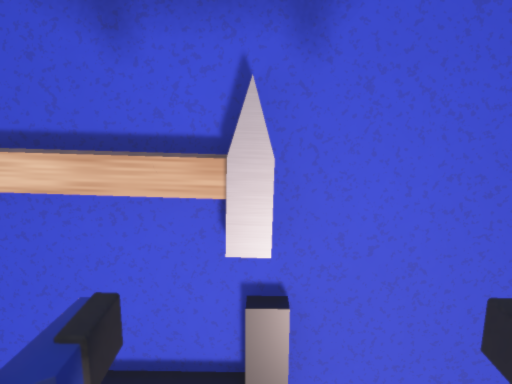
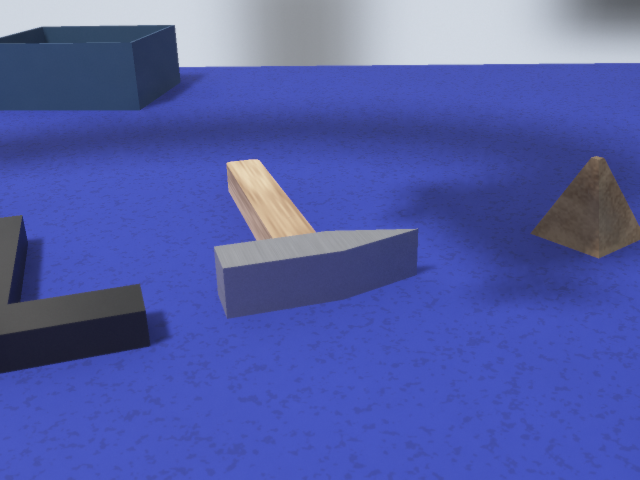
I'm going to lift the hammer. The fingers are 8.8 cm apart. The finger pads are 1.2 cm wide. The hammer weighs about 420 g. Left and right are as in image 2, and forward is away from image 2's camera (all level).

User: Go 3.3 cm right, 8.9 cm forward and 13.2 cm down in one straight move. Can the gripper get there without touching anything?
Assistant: No.
